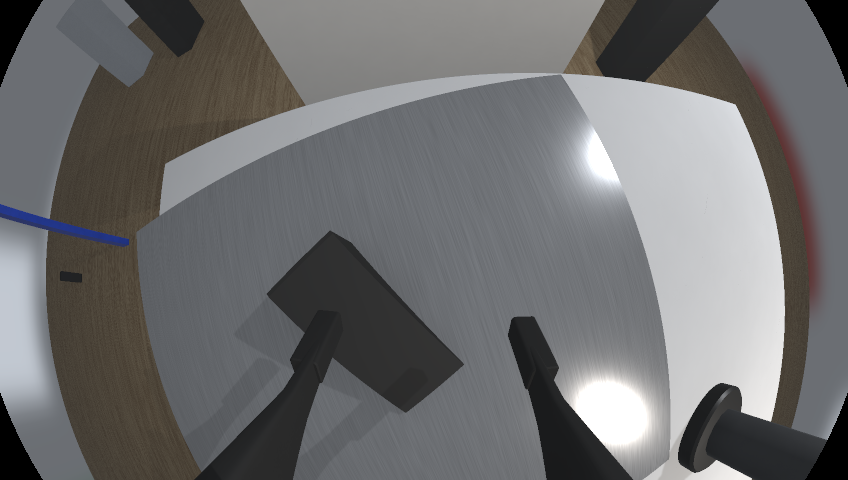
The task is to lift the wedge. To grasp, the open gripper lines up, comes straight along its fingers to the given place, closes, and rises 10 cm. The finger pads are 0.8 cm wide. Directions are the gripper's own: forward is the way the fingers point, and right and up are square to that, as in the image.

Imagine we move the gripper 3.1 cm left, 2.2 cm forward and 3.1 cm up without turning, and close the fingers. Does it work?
No.

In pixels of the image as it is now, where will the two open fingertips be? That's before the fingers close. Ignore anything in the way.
[285, 231] and [434, 235]

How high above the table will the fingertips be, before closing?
3.9 cm

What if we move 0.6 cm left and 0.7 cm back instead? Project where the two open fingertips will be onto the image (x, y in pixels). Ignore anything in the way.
[324, 332] and [499, 339]

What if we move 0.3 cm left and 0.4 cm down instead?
[337, 329] and [501, 334]
